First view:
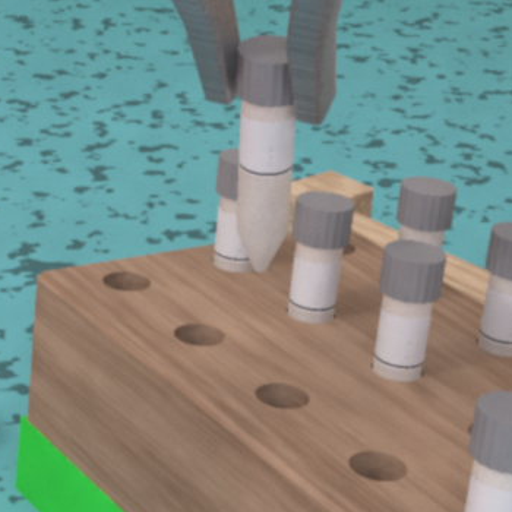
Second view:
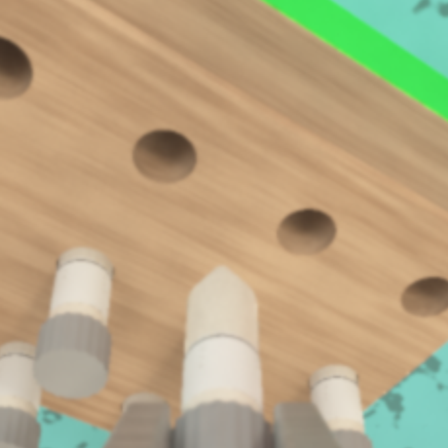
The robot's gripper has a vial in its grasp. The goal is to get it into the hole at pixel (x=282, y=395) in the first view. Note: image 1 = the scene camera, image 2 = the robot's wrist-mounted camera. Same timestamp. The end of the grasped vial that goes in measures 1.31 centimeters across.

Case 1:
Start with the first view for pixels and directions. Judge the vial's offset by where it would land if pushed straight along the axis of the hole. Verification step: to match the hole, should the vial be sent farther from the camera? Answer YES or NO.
NO
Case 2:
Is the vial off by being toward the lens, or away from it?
Away from the lens, 10.1 mm.
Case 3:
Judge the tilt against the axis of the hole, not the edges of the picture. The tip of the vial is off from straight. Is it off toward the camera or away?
away
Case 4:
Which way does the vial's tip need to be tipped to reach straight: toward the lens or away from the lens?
Toward the lens, by 10°.
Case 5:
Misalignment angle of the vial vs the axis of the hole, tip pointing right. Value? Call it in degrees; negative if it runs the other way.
3
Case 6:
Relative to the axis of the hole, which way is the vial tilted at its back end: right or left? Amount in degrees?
3 deg left
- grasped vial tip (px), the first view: (259, 268)
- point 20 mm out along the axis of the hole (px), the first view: (291, 324)
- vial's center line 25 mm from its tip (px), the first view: (264, 183)
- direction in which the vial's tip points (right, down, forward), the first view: [-0.03, 0.87, 0.49]
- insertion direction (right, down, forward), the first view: [-0.10, 0.94, 0.34]
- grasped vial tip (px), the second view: (222, 272)
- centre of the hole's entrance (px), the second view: (164, 157)
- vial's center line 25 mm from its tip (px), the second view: (222, 346)
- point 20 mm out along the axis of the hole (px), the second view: (161, 215)
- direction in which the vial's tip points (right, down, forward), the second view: [0.00, -0.62, 0.78]
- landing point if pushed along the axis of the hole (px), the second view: (221, 182)
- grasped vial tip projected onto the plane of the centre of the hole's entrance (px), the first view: (247, 373)
